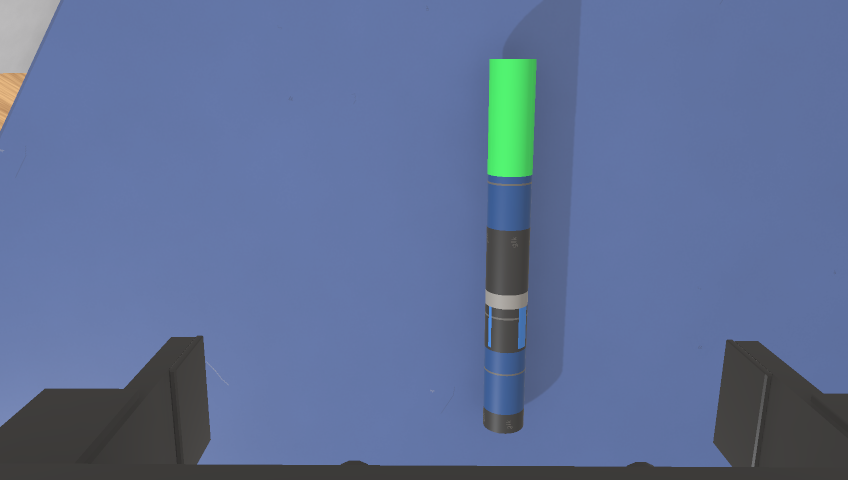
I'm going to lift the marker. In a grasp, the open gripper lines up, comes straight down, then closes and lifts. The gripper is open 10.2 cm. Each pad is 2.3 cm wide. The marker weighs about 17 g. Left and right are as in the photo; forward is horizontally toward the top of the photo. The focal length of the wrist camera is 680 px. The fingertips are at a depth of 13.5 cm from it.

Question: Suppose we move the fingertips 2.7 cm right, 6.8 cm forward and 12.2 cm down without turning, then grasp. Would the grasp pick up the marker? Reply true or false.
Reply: true
